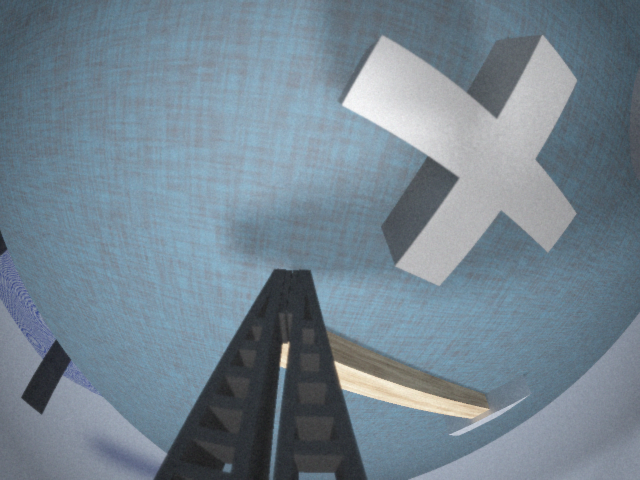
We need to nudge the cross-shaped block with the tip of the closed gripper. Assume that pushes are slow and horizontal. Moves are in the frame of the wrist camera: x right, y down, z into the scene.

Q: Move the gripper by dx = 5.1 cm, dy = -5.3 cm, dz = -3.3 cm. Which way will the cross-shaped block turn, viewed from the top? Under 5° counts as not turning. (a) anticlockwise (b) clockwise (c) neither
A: b

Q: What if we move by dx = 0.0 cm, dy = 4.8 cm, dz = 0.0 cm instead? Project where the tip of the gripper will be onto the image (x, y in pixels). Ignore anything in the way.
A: (295, 391)
